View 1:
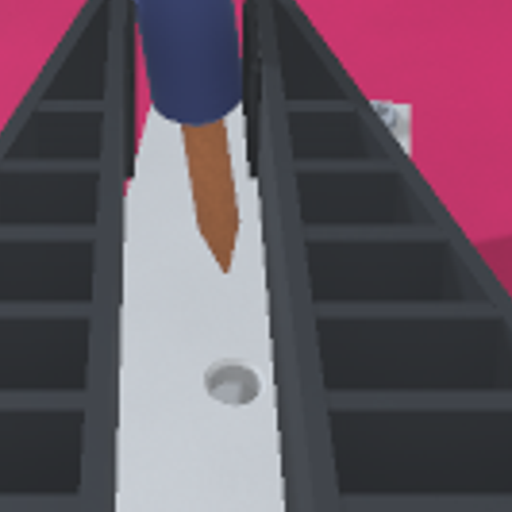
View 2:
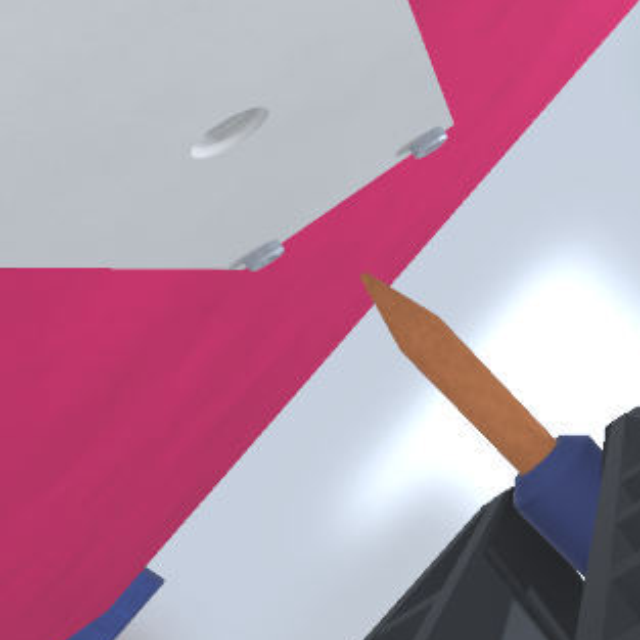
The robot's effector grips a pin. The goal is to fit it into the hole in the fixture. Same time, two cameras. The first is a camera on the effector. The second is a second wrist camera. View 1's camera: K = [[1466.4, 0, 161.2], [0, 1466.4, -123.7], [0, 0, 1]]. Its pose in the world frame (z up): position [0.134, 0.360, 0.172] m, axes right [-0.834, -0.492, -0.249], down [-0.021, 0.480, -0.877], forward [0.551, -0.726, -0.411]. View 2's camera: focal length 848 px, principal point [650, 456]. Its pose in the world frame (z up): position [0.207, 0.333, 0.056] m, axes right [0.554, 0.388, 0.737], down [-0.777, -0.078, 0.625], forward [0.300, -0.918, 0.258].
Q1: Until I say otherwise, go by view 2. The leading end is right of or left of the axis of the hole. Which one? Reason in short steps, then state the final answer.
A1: Leading end at [362, 274], hole at [230, 133]
Gap along the axis ≈ 17.3 mm
Pushed straight in, it lands at [251, 126]
Its miss has a component of 21.5 px right
Scale that way ≈ 10.34 px/mm
Offset = 21.5 / 10.34 = 2.1 mm
Answer: right
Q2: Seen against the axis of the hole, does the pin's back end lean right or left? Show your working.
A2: Leading end at [362, 274]
30 mm back along its center line: [558, 477]
If it were straight, that would be at [530, 498]
The difference has a component of 34.3 px right
At about 8.87 px/mm, that's 34.3 / 8.87 = 3.9 mm
Its back end leans asin(3.9 / 30) = 7° that way, so its leading end points left
Answer: right
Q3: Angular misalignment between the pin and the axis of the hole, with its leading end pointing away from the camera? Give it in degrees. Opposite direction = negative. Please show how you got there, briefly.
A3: If it were straight, the pin would be seen about 85° from end-on
It's seen about 82° from end-on
Its back end leans 85 - 82 = 3° closer to the camera, so its leading end points farther from the camera
Answer: +3
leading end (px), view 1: [226, 271]
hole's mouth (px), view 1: [235, 381]
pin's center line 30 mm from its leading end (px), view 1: [197, 85]
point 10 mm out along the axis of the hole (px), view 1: [236, 325]
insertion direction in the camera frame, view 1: [0.00, 0.89, 0.46]
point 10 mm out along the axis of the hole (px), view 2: [298, 222]
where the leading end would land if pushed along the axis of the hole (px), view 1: [223, 368]
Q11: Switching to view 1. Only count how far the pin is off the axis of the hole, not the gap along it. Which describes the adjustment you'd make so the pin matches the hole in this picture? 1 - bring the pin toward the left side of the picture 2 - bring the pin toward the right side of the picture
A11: 2
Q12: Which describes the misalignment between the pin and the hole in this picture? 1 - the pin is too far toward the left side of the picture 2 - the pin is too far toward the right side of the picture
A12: 1
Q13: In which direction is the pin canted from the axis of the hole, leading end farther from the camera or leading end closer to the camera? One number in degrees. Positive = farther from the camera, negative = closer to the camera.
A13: +1
